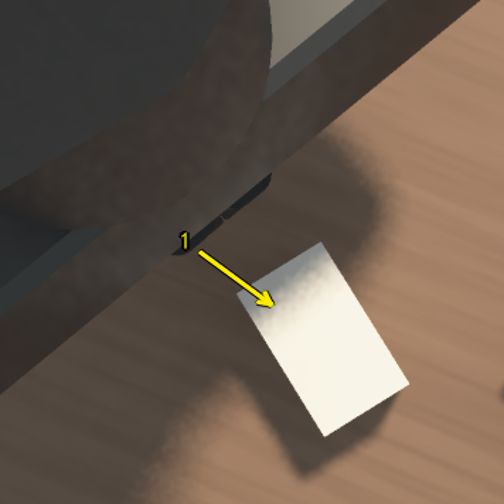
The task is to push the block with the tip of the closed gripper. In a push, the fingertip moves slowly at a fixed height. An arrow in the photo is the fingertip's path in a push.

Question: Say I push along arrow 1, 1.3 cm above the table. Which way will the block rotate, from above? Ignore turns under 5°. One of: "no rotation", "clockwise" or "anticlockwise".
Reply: no rotation
